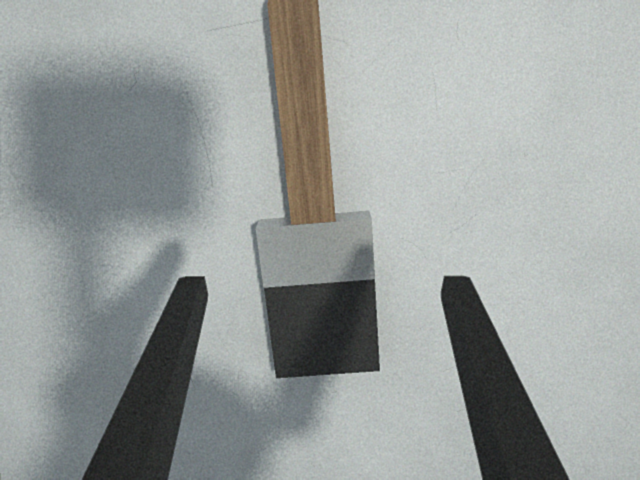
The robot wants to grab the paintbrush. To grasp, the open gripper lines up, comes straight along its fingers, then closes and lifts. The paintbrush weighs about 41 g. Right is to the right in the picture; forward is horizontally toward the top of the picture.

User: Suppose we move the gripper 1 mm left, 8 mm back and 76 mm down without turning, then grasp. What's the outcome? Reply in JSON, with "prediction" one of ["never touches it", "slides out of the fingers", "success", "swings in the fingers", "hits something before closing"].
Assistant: {"prediction": "success"}

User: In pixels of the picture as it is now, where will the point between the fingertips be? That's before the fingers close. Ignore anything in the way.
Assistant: (320, 229)

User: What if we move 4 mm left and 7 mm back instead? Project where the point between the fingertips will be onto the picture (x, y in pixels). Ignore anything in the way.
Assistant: (307, 306)

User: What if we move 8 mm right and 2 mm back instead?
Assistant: (355, 292)

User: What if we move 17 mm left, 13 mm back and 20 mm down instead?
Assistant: (269, 296)

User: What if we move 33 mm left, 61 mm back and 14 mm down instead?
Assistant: (224, 437)
